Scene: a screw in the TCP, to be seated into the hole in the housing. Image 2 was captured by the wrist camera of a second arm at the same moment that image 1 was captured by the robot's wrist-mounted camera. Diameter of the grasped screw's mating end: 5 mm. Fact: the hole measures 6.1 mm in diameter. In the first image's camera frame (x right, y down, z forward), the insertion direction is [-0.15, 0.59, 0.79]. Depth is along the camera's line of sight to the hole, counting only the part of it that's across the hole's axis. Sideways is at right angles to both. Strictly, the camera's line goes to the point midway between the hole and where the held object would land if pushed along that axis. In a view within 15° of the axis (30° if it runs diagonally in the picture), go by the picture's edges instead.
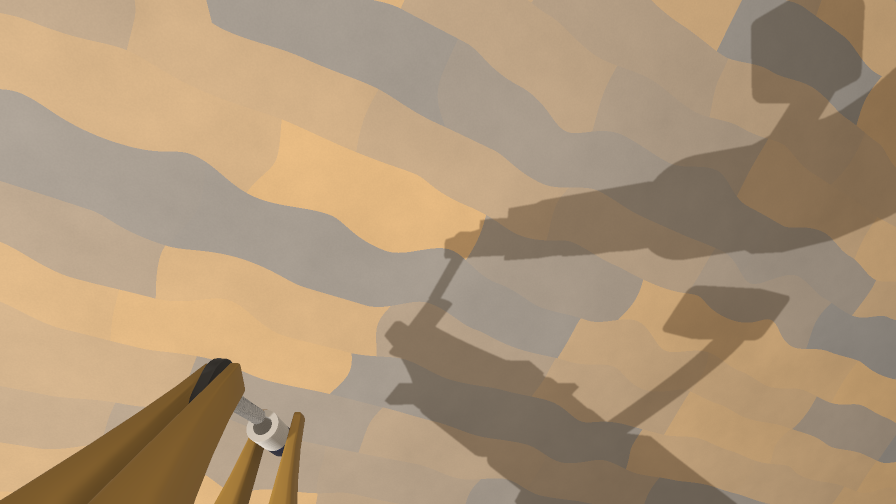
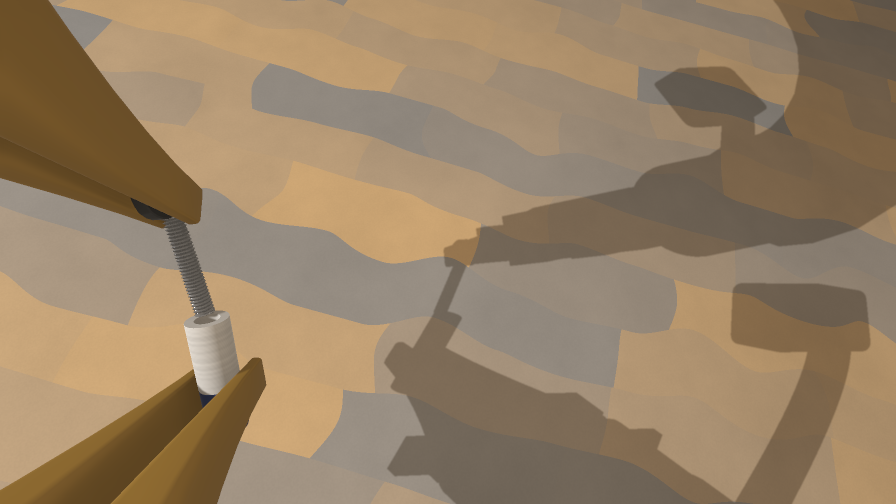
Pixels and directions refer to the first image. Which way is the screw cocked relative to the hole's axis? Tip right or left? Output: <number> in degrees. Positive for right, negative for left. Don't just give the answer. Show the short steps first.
Tip at [258, 417]
30 mm back along its center line: [217, 391]
If it were straight, that would be at [231, 393]
The difference has a component of 14.2 px left
At about 3.65 px/mm, that's 14.2 / 3.65 = 3.9 mm
Its rear end leans asin(3.9 / 30) = 7° that way, so its tip points right
So: 7
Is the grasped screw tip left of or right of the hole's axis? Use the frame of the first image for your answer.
left
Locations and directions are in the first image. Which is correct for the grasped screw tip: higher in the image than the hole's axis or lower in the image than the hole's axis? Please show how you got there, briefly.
Tip at [258, 417], hole at [262, 425]
Gap along the axis ≈ 0.4 mm
Pushed straight in, it lands at [259, 417]
Its miss has a component of 8.3 px up in the image
Scale that way ≈ 3.16 px/mm
Offset = 8.3 / 3.16 = 2.6 mm
So: higher
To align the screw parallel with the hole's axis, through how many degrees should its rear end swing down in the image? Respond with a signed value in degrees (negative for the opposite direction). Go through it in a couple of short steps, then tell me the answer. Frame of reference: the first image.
Tip at [258, 417]
30 mm back along its center line: [217, 391]
If it were straight, that would be at [231, 393]
The difference has a component of 1.8 px up in the image
At about 3.77 px/mm, that's 1.8 / 3.77 = 0.5 mm
Its rear end leans asin(0.5 / 30) = 1° that way, so its tip points down in the image
So: 1
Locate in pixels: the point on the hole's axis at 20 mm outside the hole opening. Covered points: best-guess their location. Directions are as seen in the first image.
[245, 411]
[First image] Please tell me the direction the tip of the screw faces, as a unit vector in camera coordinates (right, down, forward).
[-0.02, 0.61, 0.79]
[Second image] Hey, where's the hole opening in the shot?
[207, 318]
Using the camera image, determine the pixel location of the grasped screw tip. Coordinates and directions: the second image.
[205, 313]
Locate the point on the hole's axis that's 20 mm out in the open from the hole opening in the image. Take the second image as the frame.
[192, 246]
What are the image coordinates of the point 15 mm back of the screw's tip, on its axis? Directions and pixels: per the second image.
[187, 261]
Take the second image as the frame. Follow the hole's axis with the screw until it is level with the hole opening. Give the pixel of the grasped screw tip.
[205, 314]
